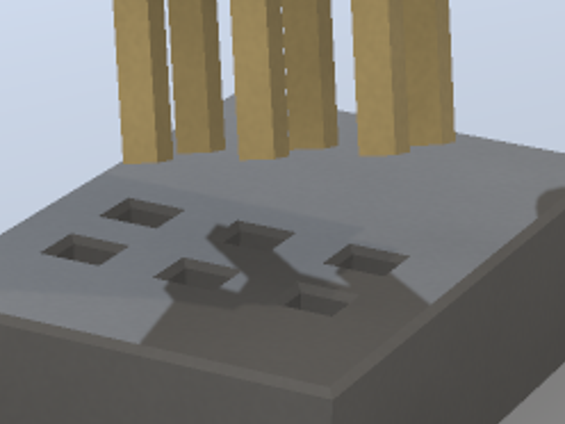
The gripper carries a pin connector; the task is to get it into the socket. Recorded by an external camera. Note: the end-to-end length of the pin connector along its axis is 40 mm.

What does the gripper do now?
Tilt the pin connector's upper end 6° to the right and 15° nearer to the camera, pivoting on its lower end. Shift the pin connector 0.0055 m to the left and 0.0031 m nearer to the camera. Then push it straight in.
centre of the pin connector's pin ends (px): (289, 152)
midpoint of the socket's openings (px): (225, 254)
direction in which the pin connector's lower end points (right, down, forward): [0.06, 0.98, 0.18]
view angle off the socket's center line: 69°
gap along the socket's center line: 0.0094 m
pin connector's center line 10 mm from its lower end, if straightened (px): (295, 50)
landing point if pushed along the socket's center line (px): (284, 246)
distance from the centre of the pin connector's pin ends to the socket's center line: 0.0064 m
